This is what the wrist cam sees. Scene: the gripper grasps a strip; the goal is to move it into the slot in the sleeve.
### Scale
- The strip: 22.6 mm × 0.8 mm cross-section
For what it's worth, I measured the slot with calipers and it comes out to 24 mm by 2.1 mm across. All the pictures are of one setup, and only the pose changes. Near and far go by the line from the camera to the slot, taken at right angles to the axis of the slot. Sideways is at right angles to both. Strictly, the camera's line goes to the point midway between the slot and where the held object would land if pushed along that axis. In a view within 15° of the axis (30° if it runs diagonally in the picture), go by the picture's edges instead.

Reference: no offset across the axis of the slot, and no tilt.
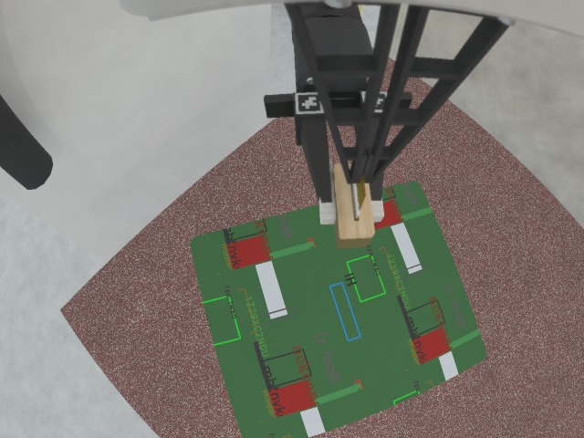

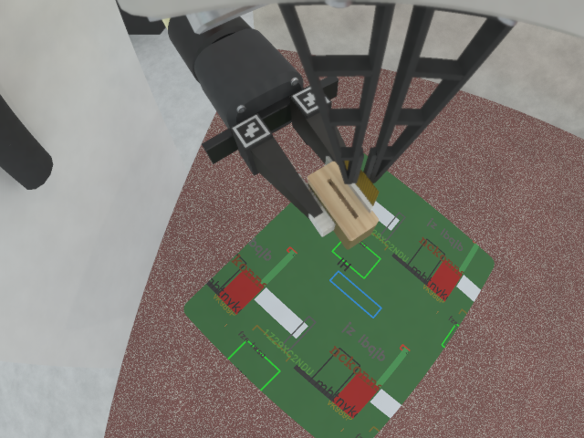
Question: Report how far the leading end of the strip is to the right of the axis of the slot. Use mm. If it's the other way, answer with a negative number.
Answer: 6.2
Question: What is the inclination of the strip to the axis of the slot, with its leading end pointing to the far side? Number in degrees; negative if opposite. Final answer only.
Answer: 2
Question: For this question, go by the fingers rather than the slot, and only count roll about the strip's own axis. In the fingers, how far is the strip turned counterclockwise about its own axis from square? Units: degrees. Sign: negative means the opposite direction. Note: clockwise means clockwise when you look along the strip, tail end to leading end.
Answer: 31
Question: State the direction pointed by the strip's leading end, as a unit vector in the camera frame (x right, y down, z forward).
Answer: [0.10, 0.31, 0.94]

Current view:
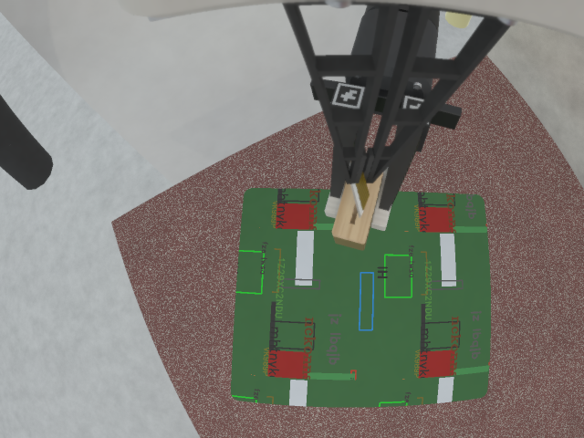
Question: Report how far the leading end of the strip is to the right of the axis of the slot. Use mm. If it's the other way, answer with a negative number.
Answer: -1.9
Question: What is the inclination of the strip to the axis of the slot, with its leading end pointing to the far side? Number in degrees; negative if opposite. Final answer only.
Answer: -5
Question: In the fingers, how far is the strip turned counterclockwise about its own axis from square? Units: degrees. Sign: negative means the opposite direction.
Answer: 8
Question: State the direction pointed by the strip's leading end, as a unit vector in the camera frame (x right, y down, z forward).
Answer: [0.06, 0.35, 0.93]

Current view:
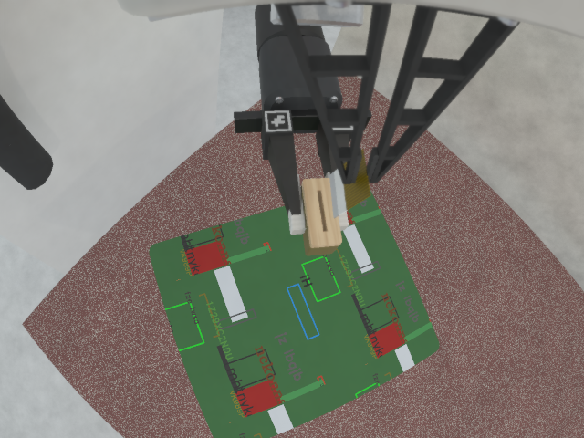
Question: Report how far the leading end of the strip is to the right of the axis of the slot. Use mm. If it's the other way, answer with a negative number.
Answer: 1.3
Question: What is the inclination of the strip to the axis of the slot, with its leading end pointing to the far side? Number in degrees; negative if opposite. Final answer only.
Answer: -12
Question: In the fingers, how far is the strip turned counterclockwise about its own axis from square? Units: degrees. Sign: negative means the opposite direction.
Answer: 1
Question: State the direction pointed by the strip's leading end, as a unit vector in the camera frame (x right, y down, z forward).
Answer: [-0.46, 0.36, 0.82]

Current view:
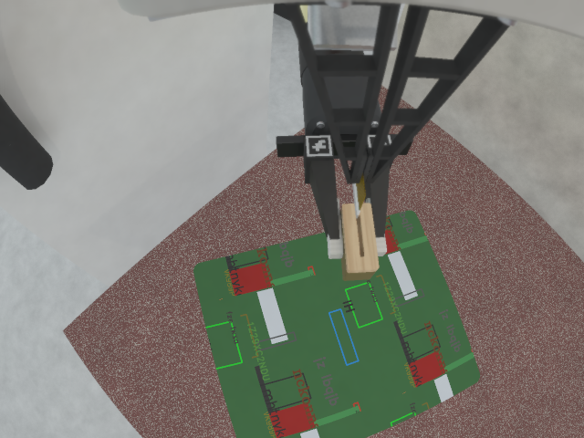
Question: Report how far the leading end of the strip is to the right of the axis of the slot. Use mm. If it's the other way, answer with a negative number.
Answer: -9.5
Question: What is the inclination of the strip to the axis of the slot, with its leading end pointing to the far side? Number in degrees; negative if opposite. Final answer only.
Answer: 4
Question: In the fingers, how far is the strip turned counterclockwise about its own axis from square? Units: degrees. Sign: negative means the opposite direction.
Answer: 0
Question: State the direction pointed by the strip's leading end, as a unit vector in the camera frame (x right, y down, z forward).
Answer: [0.06, 0.35, 0.93]

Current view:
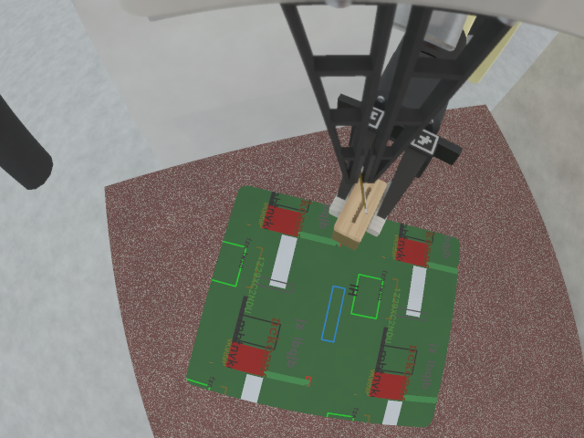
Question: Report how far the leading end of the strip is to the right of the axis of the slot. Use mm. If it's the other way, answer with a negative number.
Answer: -0.9
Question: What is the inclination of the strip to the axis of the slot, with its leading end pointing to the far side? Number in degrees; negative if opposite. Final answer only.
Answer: 11
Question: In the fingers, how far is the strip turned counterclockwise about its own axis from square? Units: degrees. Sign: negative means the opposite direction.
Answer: 1
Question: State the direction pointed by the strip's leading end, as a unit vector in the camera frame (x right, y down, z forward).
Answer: [0.29, 0.24, 0.93]

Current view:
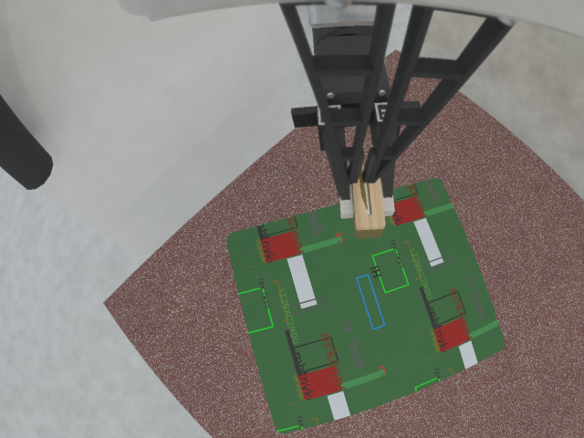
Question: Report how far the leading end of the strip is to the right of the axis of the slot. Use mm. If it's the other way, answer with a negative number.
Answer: -0.5
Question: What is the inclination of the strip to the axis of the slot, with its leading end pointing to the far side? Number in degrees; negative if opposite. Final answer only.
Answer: 3
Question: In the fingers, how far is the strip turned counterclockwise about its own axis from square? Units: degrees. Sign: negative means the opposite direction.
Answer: 0
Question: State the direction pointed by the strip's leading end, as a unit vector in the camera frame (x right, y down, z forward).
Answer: [0.34, 0.32, 0.88]

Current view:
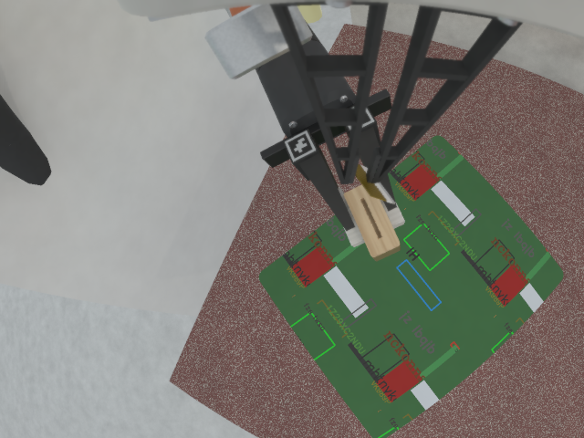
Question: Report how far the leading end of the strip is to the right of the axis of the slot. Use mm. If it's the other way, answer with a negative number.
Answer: 10.4
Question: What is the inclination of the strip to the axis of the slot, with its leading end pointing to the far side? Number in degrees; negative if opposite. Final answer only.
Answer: 2
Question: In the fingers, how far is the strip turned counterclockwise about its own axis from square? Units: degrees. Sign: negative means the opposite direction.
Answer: 32
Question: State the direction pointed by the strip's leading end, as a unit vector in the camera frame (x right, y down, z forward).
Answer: [0.64, 0.09, 0.76]
